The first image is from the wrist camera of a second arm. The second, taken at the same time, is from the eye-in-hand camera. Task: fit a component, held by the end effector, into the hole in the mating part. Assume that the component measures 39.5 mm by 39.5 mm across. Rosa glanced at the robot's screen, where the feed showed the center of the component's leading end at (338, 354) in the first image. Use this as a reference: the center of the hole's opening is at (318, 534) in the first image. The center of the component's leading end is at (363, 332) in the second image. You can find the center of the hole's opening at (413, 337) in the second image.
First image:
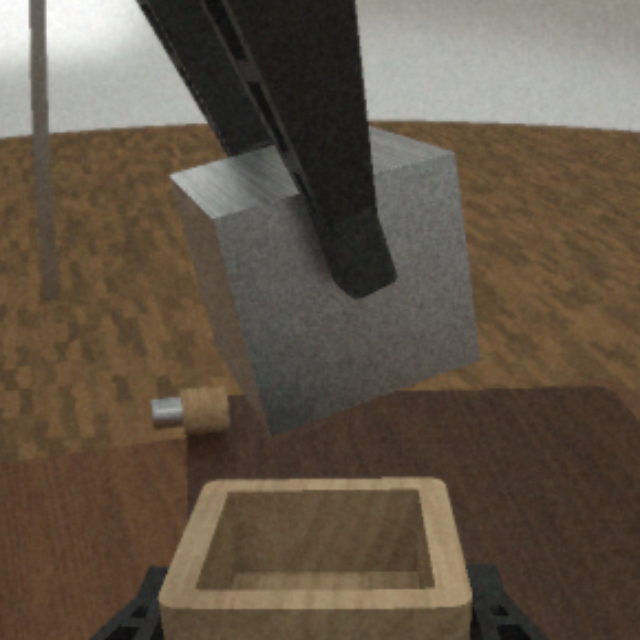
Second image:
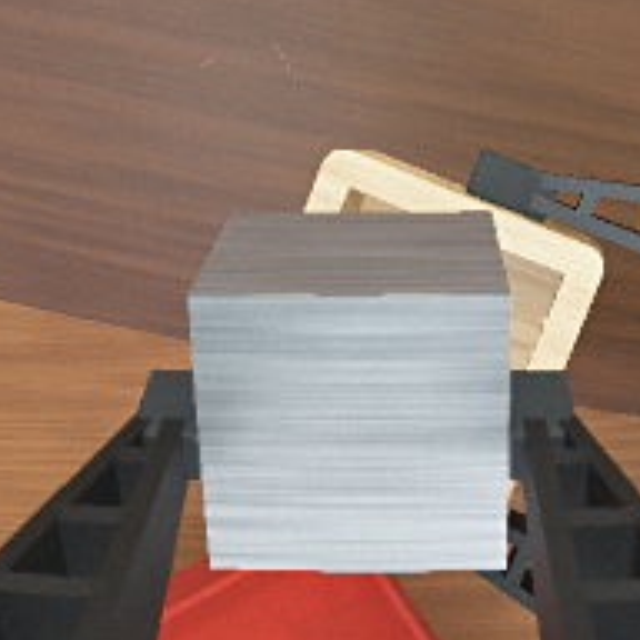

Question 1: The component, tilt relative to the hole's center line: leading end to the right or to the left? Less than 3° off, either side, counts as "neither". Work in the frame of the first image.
Right
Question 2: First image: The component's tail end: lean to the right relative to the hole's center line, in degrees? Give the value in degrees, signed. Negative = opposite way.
-10
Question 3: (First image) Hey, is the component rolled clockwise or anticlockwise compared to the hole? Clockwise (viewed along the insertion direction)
Anticlockwise
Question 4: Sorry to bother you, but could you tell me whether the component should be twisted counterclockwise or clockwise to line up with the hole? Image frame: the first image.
Clockwise
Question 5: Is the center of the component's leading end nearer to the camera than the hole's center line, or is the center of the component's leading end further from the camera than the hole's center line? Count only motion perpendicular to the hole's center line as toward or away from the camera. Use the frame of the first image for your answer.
Further
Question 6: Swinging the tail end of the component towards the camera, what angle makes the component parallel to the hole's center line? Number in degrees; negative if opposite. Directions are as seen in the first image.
-12
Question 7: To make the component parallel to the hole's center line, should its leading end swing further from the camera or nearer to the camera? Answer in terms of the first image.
Nearer
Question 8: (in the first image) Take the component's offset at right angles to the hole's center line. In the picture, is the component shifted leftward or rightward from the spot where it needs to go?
It's shifted rightward.
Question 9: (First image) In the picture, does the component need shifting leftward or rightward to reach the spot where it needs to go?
It needs shifting leftward.
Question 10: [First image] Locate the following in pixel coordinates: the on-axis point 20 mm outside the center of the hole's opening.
(315, 441)
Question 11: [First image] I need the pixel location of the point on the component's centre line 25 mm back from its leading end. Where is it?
(312, 231)
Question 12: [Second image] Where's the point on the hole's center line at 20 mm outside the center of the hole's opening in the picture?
(396, 354)
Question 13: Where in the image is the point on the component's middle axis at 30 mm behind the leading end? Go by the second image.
(355, 415)
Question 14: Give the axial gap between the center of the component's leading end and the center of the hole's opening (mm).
36 mm
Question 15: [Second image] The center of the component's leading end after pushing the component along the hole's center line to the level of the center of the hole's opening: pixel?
(399, 305)
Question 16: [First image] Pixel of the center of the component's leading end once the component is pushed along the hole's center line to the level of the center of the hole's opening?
(342, 523)
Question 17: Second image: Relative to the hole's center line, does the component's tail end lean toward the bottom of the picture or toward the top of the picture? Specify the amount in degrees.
Down, 13°
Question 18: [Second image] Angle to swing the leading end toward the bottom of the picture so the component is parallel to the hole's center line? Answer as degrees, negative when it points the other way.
13
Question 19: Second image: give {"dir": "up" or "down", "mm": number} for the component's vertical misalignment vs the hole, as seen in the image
{"dir": "up", "mm": 6}
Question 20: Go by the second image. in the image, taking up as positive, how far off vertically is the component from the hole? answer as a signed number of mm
+6 mm
